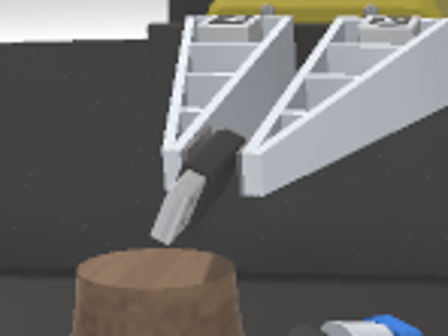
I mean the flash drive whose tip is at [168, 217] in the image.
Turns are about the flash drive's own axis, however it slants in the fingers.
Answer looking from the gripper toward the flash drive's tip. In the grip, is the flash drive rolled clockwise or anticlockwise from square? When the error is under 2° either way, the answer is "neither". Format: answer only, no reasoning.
Anticlockwise
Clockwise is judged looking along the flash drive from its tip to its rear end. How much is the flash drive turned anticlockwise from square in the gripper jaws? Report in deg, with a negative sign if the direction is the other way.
-26
